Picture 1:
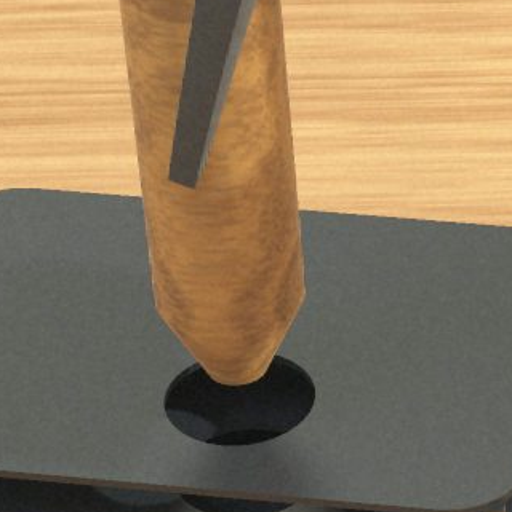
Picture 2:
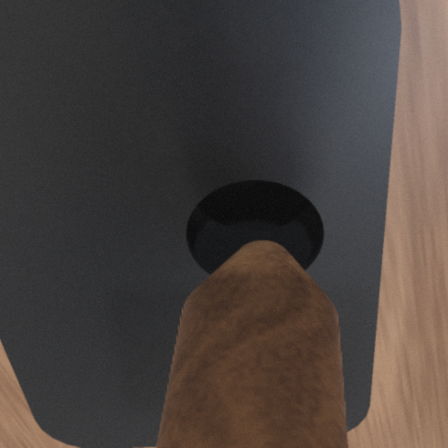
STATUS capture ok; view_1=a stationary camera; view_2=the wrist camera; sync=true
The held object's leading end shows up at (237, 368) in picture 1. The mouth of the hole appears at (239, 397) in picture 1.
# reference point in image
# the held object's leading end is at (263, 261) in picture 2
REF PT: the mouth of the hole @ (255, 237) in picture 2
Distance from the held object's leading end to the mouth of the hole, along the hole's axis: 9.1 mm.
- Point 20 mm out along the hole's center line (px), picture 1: (232, 321)
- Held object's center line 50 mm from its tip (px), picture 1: (216, 159)
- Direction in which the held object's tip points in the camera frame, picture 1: [0.01, 0.83, 0.56]
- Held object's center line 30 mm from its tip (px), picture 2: (256, 377)
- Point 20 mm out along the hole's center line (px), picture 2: (256, 300)
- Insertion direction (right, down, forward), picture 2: [-0.01, -0.60, 0.80]
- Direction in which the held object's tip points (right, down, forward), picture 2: [0.05, -0.61, 0.79]
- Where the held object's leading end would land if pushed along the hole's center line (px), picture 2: (262, 234)
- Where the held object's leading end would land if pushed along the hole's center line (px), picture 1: (241, 403)

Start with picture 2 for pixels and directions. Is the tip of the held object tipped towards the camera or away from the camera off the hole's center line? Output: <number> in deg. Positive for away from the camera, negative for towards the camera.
-1.2

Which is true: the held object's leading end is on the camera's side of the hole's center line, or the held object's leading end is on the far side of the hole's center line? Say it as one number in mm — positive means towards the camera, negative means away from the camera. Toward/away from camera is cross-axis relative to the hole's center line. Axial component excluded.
0.8

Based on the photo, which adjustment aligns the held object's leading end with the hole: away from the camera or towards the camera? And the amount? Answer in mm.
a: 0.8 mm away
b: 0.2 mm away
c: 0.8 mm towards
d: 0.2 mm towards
a
